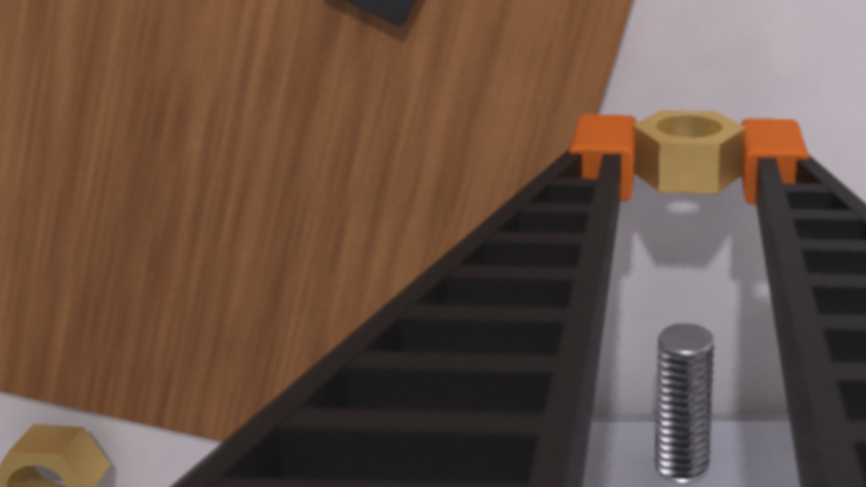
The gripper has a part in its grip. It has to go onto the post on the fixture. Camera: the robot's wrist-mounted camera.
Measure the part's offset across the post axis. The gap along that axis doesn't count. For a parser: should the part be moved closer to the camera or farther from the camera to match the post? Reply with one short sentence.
It should be moved closer to the camera.

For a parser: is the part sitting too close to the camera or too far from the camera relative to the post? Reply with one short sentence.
It is too far from the camera.

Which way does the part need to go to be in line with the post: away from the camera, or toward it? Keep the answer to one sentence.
It needs to go toward the camera.
